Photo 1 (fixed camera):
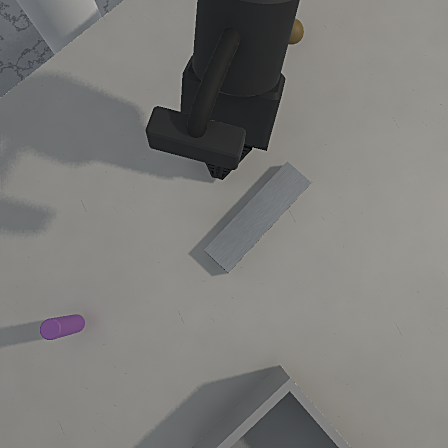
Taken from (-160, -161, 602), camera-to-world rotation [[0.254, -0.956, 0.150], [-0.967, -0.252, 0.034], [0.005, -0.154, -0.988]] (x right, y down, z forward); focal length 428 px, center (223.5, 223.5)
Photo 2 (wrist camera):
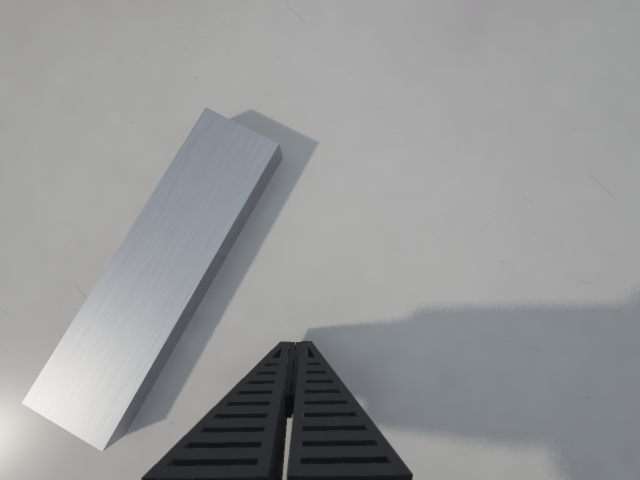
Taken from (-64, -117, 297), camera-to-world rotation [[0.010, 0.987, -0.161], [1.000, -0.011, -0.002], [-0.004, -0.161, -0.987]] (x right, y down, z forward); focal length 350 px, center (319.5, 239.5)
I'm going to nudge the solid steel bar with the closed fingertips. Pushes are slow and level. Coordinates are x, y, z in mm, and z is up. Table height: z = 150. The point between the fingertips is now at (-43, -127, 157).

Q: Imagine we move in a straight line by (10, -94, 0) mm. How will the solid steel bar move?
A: It slides, and turns clockwise by about 25° (seen from above).
